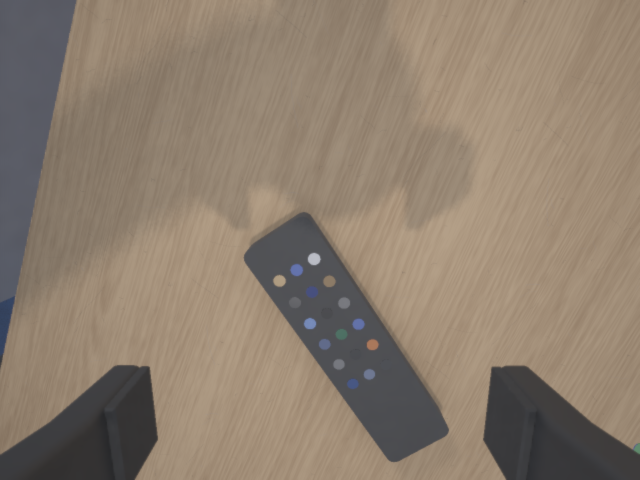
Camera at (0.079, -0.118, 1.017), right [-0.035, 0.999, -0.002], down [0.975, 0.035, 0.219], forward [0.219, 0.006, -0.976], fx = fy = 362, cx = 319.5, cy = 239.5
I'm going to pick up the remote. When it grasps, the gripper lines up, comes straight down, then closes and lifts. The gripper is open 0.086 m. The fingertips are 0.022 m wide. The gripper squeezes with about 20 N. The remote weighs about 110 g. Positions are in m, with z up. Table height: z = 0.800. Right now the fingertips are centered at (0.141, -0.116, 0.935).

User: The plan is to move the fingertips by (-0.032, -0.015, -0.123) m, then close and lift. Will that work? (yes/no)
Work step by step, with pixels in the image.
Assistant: Open fingertips: (221, 211) and (372, 211)
Their height above the table: 0.012 m
Way in: clear.
The fingers overlap it by 0.006 m from their tips.
They meet a corner or a slope.
That's too steep for friction to hold.
Answer: no

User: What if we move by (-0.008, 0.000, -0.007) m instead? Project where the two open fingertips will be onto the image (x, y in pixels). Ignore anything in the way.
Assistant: (164, 359) and (478, 359)
